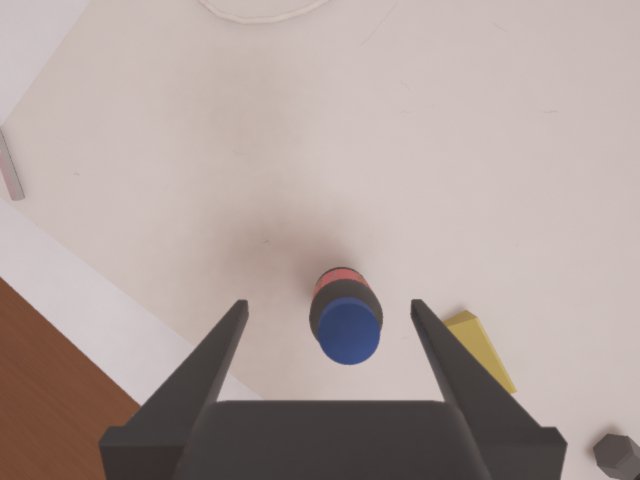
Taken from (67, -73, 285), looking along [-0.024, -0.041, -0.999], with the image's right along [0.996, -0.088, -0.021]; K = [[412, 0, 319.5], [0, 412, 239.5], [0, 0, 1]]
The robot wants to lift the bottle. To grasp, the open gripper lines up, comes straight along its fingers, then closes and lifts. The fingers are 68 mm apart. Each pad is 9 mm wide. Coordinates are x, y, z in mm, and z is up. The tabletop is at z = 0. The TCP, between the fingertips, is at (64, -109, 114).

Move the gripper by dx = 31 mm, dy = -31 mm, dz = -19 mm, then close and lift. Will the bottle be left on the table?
Yes

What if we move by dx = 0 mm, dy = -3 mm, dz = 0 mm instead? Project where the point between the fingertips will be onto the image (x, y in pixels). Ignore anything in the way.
(329, 313)

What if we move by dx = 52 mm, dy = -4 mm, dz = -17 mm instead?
(444, 299)
